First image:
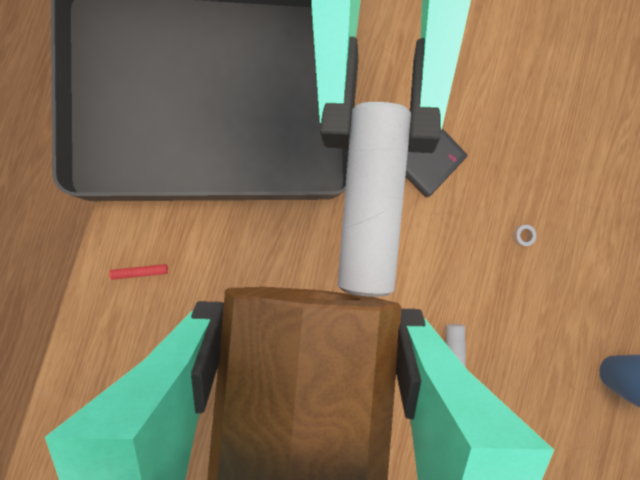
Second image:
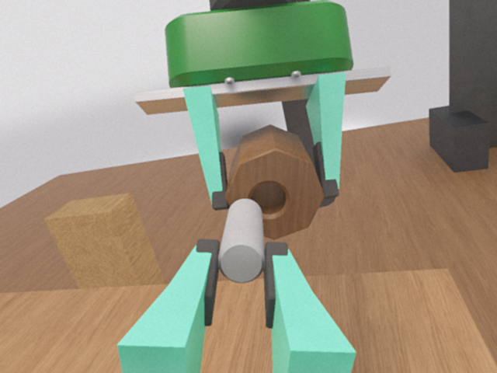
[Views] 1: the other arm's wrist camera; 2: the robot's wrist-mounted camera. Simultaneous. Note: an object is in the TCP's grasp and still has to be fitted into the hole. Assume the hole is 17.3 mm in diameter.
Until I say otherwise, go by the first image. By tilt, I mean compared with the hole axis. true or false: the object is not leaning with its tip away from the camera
false
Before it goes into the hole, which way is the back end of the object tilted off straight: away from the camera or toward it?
The back end is tilted 7° toward the camera.
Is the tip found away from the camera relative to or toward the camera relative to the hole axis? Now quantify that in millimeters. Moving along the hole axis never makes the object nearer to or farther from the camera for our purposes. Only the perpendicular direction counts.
away, 7 mm
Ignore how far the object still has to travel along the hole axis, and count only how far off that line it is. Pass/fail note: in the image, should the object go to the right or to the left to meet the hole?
To the left
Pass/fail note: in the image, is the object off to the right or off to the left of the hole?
Off to the right
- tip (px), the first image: (365, 291)
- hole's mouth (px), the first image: (323, 295)
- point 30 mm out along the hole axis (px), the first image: (333, 189)
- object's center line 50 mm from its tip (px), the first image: (380, 117)
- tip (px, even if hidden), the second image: (245, 214)
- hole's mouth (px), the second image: (268, 200)
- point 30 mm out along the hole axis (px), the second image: (271, 229)
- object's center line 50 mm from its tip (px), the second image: (241, 260)
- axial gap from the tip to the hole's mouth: 2 mm
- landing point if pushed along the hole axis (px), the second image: (245, 212)
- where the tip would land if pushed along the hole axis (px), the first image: (364, 297)
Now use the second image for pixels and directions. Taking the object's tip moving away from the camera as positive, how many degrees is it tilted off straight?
7°
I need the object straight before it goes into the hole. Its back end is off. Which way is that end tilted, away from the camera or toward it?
Toward the camera.
